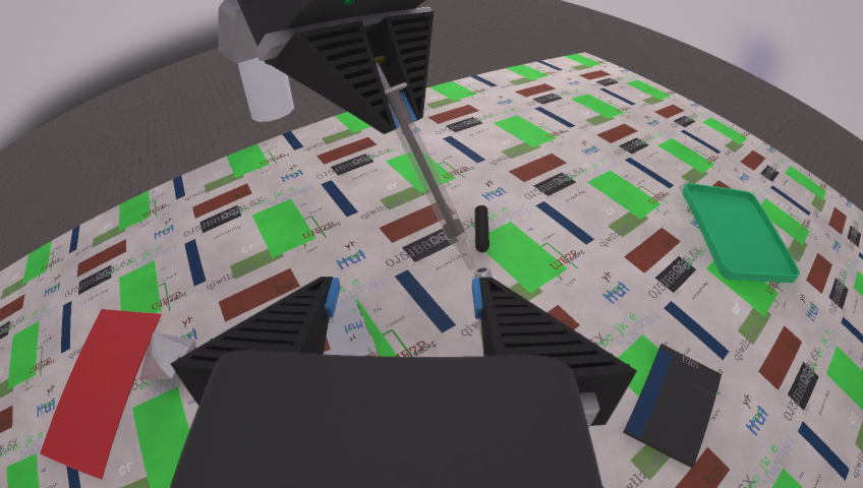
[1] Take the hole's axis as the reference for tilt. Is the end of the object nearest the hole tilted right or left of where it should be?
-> right
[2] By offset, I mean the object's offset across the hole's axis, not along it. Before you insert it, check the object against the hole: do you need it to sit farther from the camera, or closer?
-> Farther
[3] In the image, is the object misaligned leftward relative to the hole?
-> Yes
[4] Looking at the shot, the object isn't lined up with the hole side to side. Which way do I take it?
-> Right
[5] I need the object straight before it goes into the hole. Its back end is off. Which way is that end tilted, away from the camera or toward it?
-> Away from the camera.
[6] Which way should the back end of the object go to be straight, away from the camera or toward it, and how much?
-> Toward the camera, 5 degrees.
